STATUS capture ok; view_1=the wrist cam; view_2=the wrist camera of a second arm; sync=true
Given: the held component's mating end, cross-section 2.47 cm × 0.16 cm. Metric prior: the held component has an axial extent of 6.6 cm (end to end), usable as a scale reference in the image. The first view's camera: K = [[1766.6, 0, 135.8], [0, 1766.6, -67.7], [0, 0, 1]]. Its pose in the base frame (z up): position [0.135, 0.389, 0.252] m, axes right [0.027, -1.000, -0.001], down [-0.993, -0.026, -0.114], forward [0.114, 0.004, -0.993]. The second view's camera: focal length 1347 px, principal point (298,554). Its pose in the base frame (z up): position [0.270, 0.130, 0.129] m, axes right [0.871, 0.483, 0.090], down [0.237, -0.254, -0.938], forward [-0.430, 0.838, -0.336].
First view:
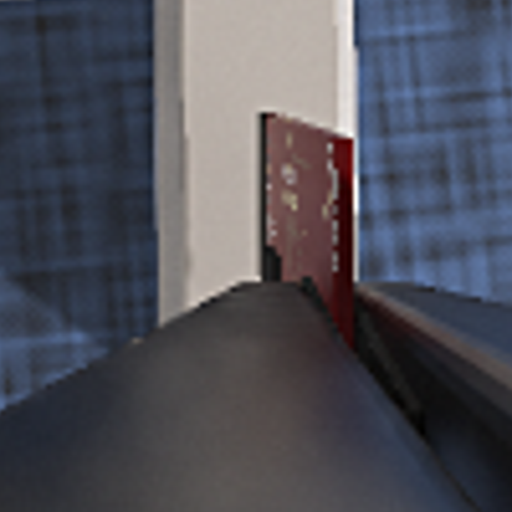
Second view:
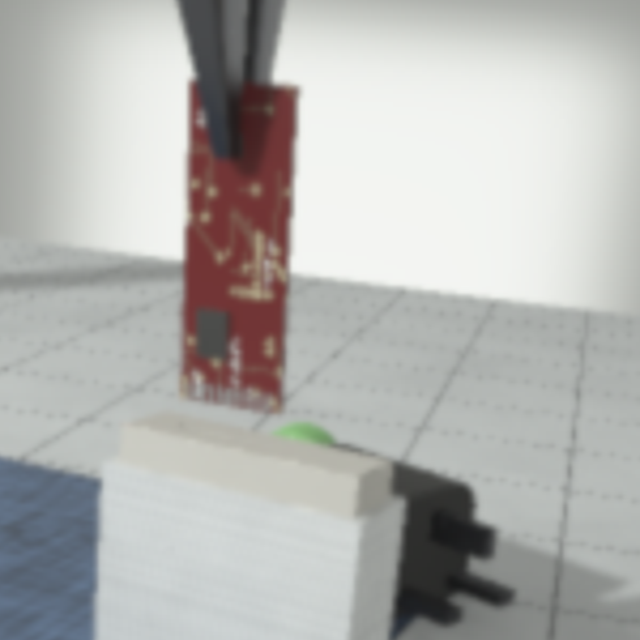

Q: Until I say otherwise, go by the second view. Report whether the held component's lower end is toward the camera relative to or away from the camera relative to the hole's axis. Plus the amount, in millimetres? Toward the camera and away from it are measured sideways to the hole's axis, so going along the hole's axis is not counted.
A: 0.0 mm
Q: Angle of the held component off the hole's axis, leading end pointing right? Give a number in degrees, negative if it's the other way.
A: 2
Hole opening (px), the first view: (268,227)
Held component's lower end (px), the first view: (273,230)
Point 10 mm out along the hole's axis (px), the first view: (275,232)
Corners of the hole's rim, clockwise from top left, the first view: (257,113), (276,113), (279,343), (260,343)
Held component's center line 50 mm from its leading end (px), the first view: (320,288)
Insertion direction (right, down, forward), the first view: [0.00, 0.11, 0.99]
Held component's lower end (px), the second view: (230,406)
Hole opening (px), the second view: (227,436)
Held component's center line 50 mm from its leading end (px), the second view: (240,165)
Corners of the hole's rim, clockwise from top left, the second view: (176,426), (181,424), (281,447), (276,449)
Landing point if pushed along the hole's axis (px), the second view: (228,436)
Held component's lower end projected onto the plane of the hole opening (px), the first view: (268,227)
